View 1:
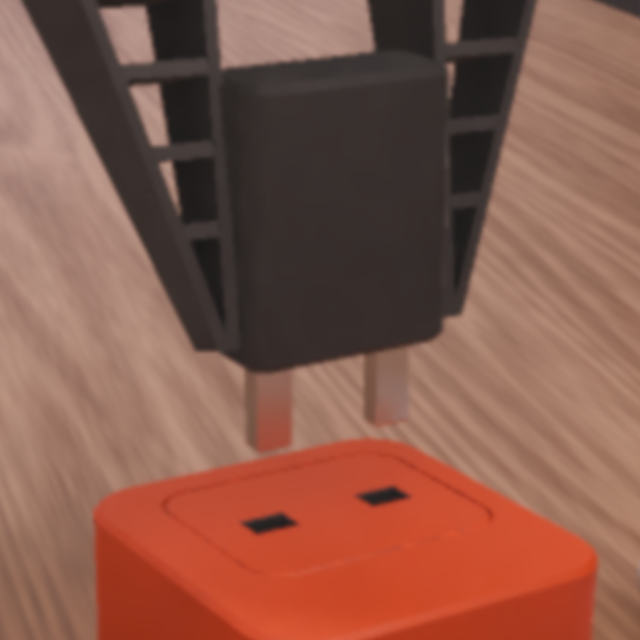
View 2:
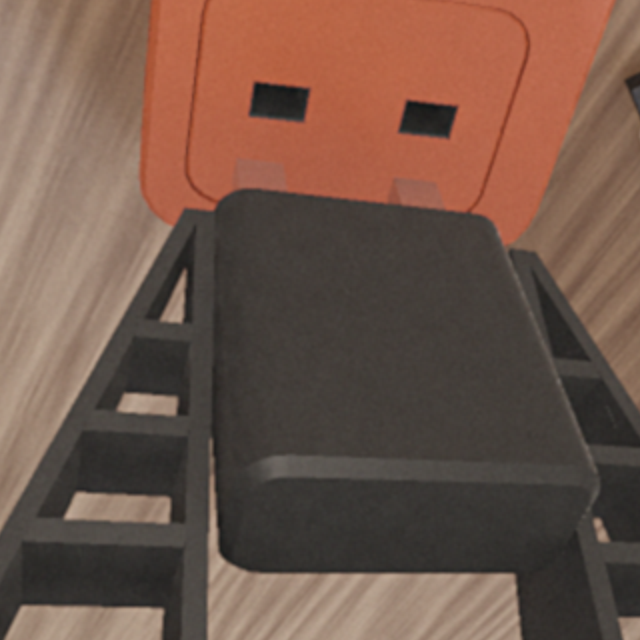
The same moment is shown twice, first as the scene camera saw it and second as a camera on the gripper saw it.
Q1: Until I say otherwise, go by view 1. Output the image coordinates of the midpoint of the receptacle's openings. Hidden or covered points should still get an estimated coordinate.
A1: (327, 509)
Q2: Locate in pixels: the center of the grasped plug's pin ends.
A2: (328, 434)
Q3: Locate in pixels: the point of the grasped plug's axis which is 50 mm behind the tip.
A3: (327, 125)
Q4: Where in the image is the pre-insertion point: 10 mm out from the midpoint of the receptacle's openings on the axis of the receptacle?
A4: (328, 452)
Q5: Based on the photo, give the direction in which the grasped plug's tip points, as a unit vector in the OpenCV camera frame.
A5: [-0.01, 0.90, 0.43]
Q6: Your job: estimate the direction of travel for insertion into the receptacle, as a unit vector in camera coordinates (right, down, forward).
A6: [-0.03, 0.90, 0.43]
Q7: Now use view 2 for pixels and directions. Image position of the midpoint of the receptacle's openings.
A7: (355, 111)
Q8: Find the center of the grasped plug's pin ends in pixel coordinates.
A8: (335, 180)
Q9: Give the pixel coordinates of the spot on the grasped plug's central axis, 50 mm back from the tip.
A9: (399, 459)
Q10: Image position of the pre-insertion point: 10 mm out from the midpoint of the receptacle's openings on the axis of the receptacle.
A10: (364, 148)
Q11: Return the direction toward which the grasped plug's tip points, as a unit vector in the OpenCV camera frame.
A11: [-0.18, -0.64, 0.74]
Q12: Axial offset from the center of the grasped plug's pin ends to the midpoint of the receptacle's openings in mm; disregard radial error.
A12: 10.8 mm
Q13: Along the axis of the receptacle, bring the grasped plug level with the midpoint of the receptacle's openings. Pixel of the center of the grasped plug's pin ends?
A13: (327, 138)
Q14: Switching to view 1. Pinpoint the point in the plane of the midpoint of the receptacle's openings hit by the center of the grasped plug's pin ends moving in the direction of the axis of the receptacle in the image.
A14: (327, 495)
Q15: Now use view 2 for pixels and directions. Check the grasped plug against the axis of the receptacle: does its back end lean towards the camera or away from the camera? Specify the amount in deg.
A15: away, 1°
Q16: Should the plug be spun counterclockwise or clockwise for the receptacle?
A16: Counterclockwise
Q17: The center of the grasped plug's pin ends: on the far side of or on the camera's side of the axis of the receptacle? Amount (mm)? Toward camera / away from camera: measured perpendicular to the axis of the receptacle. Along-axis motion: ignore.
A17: far side, 3.5 mm
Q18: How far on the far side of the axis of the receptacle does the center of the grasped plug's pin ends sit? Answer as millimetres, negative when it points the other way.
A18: 3.5
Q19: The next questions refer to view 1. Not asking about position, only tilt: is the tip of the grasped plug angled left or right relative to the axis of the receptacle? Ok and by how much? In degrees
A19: right, 1°
